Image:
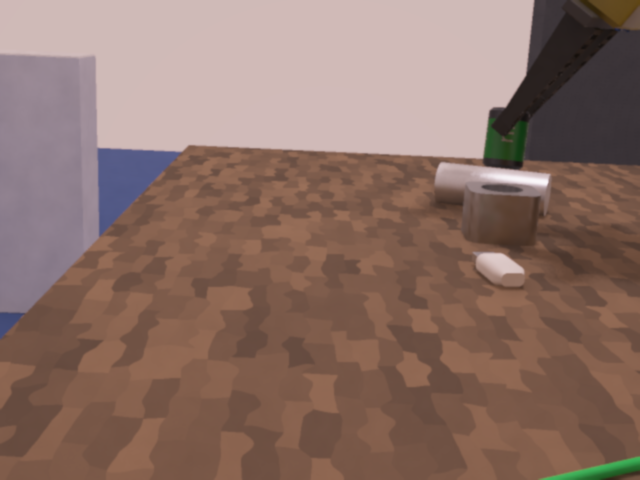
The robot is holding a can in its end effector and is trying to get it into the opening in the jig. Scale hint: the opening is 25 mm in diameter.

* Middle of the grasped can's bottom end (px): (502, 168)
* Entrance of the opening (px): (502, 188)
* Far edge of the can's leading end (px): (501, 168)
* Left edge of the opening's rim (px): (481, 186)
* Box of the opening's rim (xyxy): [481, 184, 523, 192]
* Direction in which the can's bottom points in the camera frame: [-0.11, 0.99, 0.10]
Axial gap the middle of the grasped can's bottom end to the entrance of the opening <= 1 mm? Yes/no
No
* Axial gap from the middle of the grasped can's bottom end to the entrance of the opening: 1.27 cm
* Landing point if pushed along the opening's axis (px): (499, 189)
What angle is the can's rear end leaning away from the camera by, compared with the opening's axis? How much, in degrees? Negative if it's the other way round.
+9
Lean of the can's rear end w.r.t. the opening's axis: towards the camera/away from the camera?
Away
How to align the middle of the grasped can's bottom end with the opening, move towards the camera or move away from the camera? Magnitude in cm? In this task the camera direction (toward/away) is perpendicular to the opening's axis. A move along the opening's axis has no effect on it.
Hard to tell from this view: probably between 0.00 cm and 1.50 cm away. A closer look or another angle would help.
